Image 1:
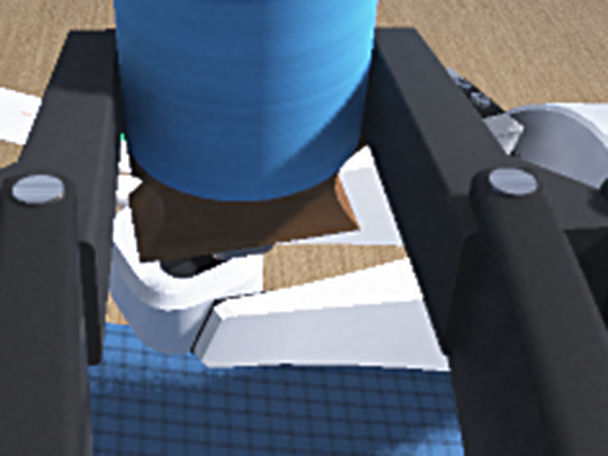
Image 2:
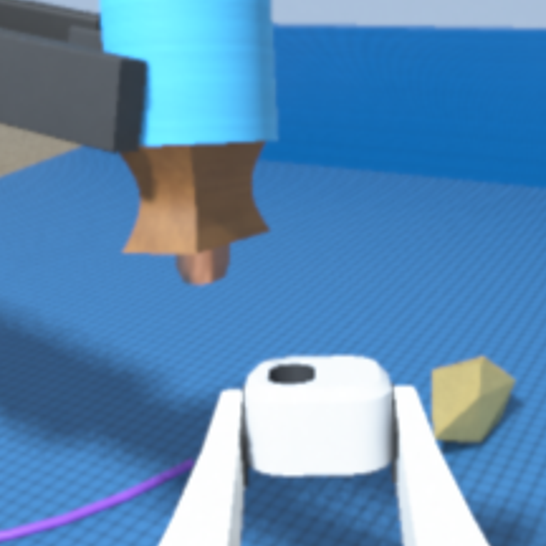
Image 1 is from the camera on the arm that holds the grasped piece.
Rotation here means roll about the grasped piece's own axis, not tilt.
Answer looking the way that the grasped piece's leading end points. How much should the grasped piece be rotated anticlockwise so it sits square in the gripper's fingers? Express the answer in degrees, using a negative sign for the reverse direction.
-9
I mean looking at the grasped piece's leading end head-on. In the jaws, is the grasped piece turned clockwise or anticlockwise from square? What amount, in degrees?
clockwise, 9°
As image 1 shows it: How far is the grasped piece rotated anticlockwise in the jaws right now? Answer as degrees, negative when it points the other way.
9
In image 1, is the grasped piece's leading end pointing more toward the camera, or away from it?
away
